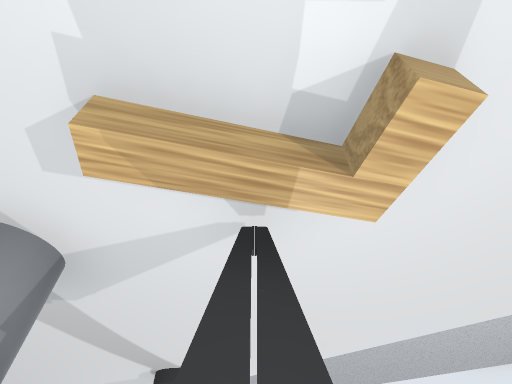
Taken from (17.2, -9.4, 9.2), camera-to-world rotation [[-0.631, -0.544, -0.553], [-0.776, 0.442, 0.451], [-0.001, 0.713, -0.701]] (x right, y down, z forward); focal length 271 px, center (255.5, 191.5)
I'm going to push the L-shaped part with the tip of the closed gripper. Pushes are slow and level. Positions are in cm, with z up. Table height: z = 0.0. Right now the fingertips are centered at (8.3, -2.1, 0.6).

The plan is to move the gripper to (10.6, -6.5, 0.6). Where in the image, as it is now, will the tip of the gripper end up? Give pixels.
(303, 160)

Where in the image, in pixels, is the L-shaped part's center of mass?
(282, 156)

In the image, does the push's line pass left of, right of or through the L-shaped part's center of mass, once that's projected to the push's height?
Right of it

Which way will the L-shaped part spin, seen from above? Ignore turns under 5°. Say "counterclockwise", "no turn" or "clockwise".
counterclockwise

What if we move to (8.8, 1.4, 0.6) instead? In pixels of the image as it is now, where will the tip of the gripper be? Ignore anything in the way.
(202, 248)

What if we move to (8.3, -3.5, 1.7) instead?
(277, 235)
